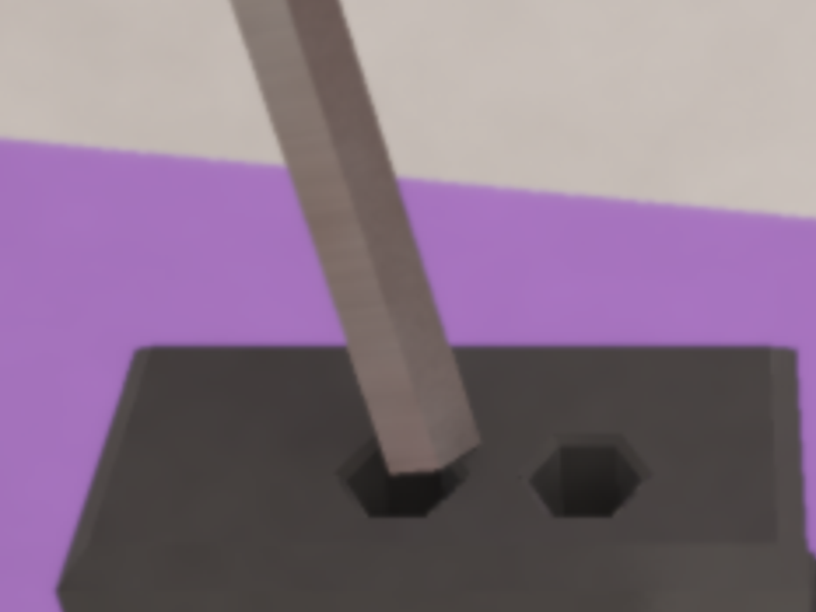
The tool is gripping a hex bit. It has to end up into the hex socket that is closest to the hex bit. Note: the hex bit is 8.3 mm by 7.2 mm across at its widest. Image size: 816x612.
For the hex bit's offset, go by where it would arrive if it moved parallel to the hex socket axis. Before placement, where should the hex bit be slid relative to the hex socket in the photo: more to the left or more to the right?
It should be slid more to the left.

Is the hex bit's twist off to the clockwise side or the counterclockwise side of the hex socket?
clockwise

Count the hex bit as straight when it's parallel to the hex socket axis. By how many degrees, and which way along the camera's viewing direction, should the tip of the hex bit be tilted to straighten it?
20° away from the camera

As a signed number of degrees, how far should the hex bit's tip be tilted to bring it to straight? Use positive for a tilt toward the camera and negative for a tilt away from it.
-20°

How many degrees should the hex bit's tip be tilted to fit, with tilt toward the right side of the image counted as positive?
-10°

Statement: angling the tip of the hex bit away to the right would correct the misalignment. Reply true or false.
false
